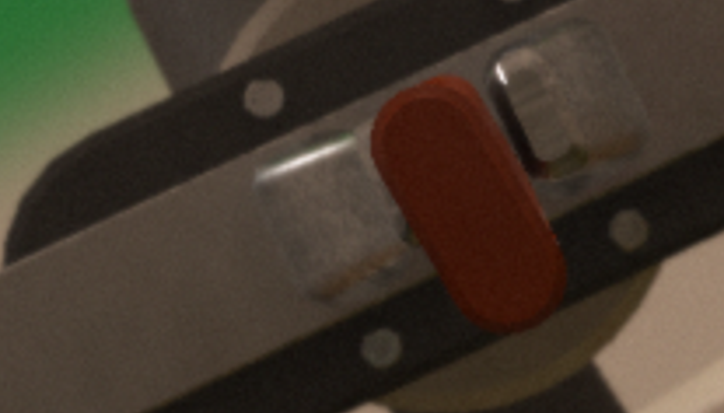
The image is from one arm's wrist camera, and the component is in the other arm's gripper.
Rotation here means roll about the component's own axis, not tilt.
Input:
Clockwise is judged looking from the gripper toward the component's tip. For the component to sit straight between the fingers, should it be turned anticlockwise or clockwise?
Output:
anticlockwise
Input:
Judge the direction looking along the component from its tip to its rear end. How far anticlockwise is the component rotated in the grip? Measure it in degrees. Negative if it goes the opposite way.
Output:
5
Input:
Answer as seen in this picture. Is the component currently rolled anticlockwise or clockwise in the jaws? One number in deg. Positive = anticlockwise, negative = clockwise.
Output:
5
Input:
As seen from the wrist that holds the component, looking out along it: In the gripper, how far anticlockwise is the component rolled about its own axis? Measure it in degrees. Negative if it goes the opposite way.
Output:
-5
